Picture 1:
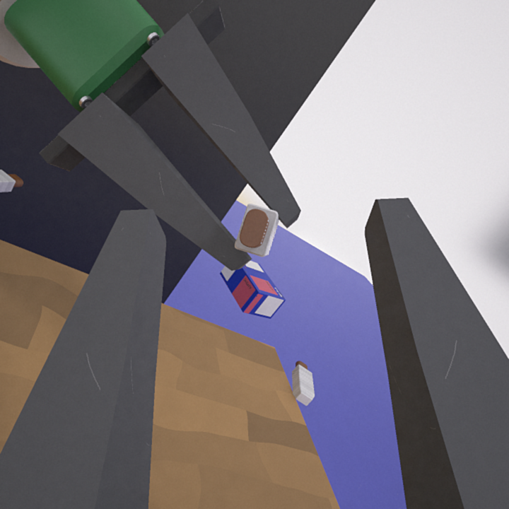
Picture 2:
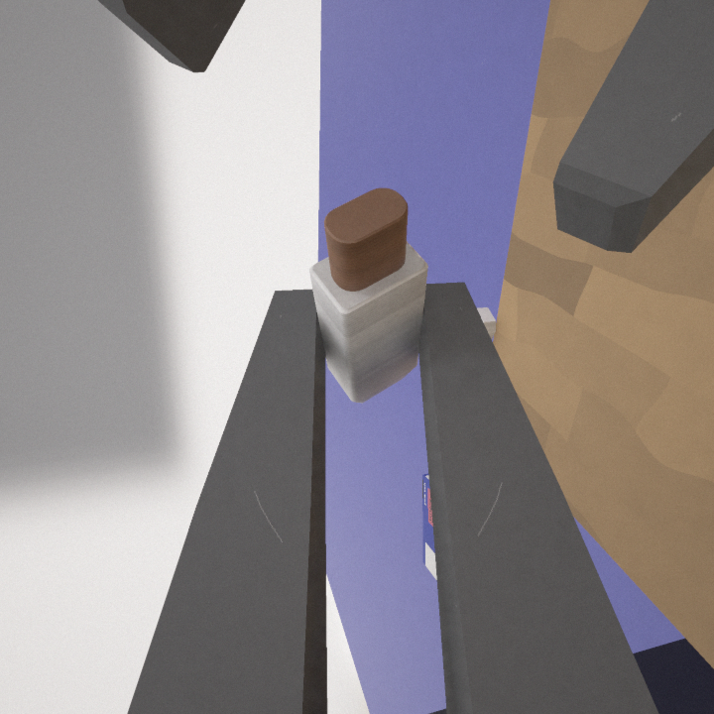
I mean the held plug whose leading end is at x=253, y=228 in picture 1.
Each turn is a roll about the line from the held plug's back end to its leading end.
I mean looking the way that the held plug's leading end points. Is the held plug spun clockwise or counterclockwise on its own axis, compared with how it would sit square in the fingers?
Clockwise
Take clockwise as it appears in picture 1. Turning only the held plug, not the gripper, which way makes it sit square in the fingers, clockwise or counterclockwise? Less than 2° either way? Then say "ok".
Clockwise
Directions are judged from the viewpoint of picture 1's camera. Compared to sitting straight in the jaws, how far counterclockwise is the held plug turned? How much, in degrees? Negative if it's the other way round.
+31.4
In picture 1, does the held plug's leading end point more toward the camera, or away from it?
Toward
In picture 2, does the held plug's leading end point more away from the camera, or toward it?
Toward
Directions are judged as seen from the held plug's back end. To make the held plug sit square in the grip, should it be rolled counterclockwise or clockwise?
Counterclockwise
